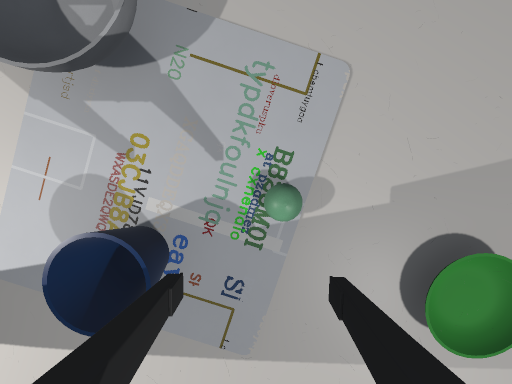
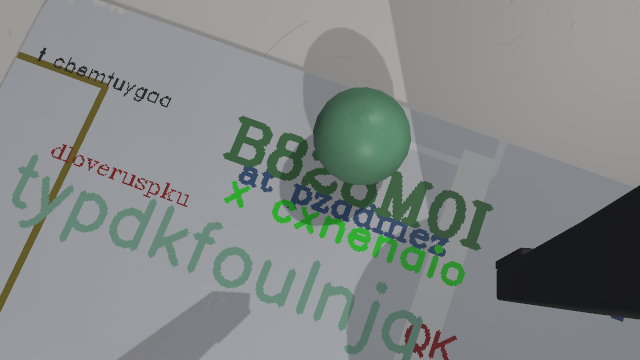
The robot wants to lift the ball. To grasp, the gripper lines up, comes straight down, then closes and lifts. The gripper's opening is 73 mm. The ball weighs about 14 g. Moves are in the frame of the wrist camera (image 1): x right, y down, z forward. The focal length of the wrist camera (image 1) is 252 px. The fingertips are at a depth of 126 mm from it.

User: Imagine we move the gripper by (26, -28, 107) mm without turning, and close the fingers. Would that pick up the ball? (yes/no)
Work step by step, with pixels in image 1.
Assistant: Open fingertips: (244, 212) and (323, 213)
Their height above the table: 19 mm
Way in: clear.
The fingers overlap it by 16 mm from their tips.
Width at the pads: 33 mm
Once gripped, the pads press on it about 15° from head-on.
Weight: about 14 g
Center of mass: (283, 202), 9 mm horizontally from the middle of where it's gripped
The pads can hold that.
Answer: yes

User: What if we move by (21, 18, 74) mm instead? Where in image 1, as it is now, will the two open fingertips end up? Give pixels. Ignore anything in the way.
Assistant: (236, 272) and (328, 274)

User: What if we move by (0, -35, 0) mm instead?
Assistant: (183, 216) and (328, 219)

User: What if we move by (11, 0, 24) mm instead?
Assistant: (213, 270) and (336, 272)
